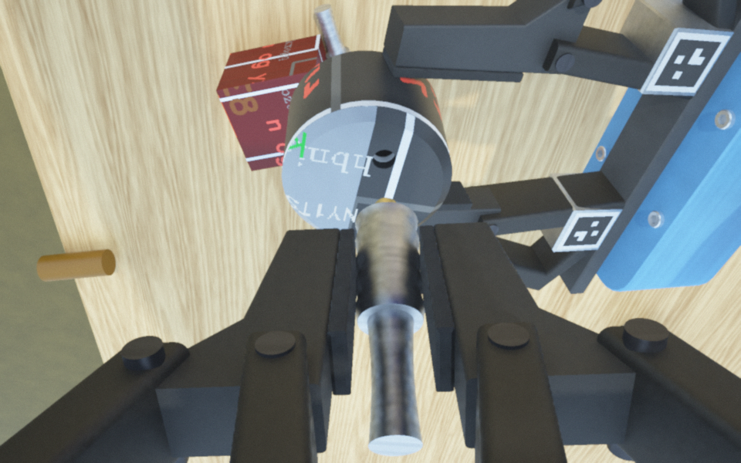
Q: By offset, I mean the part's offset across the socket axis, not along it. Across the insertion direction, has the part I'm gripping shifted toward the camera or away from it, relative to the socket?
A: It has shifted toward the camera.

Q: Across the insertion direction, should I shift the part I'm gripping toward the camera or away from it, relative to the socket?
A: I should shift it away from the camera.

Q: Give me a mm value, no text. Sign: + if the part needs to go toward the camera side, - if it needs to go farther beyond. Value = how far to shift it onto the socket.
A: -1.3

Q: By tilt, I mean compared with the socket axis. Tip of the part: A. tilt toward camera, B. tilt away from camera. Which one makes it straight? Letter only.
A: B

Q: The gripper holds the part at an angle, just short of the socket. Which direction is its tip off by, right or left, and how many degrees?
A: Right, 2 degrees

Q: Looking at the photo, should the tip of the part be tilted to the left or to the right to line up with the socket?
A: To the left.

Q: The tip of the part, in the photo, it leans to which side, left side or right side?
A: right
